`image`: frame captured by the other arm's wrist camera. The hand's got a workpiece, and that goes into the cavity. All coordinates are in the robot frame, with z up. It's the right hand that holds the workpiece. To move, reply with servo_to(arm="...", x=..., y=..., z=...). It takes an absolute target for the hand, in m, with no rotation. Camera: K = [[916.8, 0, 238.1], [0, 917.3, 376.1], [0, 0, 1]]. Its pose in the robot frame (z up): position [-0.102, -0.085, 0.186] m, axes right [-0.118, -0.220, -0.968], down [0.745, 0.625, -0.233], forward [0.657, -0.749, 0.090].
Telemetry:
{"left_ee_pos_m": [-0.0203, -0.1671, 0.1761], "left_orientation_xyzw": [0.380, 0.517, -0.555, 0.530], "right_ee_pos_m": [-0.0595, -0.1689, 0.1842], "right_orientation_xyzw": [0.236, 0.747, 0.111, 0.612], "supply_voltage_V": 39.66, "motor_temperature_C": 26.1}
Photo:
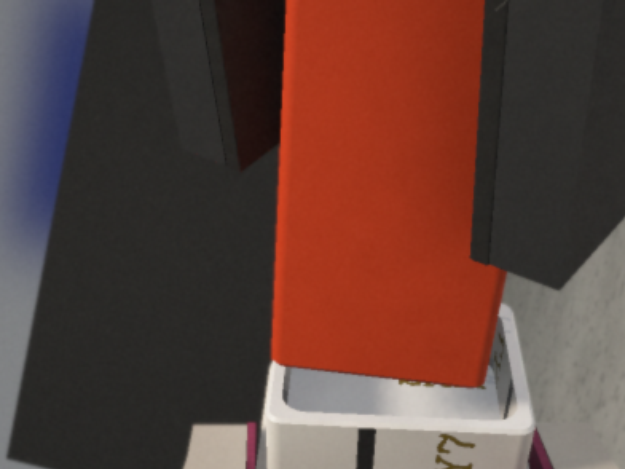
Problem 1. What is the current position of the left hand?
[-0.0203, -0.1671, 0.1761]

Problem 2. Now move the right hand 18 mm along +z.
servo_to(arm="right", x=-0.0595, y=-0.1689, z=0.2022)

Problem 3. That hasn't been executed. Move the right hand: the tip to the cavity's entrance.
servo_to(arm="right", x=-0.0563, y=-0.1704, z=0.1817)
